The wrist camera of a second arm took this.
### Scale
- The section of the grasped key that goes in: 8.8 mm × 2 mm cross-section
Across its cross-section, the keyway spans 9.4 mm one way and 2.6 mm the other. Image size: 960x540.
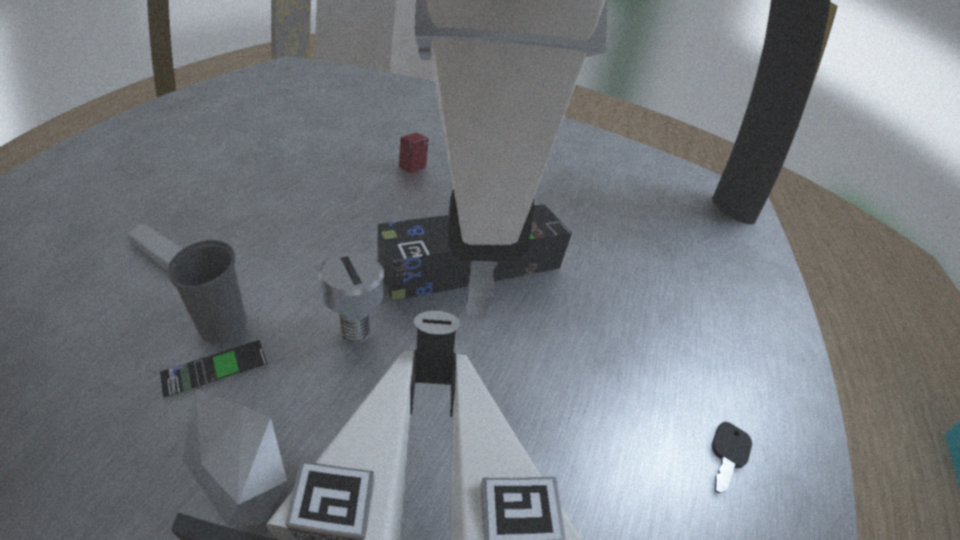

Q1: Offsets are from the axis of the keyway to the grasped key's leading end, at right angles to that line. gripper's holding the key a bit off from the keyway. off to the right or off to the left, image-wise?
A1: to the right

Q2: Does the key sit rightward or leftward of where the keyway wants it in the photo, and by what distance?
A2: Rightward, 13.3 mm

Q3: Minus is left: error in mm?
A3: 13.3 mm
